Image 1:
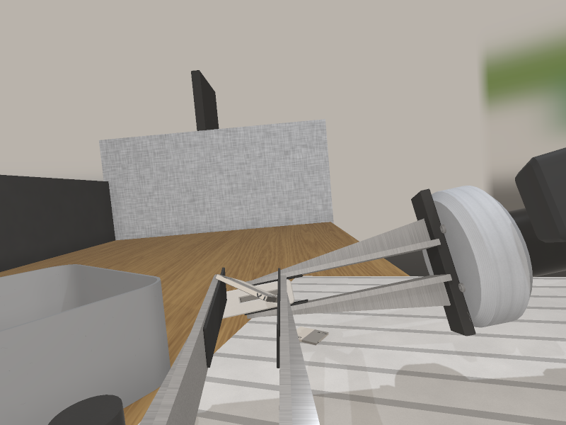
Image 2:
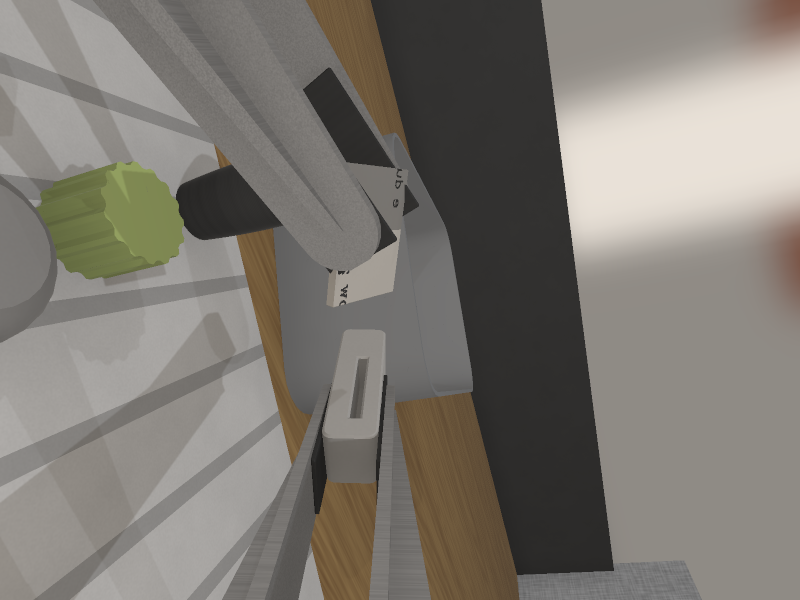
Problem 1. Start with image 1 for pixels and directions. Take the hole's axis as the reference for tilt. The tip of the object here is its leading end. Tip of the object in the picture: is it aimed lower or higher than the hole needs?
lower

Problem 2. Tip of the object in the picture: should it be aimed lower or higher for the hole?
higher

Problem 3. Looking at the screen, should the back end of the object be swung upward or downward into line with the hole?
downward

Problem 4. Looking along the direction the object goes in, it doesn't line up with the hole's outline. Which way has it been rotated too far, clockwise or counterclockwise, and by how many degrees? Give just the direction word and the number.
clockwise 34

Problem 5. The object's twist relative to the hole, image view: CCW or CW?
CW

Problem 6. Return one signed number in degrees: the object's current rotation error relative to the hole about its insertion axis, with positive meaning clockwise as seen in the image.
34

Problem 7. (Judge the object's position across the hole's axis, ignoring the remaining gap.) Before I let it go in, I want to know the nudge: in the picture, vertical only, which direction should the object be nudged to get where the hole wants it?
Down

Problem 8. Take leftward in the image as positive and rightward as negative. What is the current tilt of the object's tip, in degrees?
-17°

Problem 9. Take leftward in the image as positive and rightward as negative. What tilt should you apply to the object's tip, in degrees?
17°

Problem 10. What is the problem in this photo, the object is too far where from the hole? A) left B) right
B

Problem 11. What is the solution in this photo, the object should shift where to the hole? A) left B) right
A

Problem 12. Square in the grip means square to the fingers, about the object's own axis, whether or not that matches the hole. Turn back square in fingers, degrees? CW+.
-22°
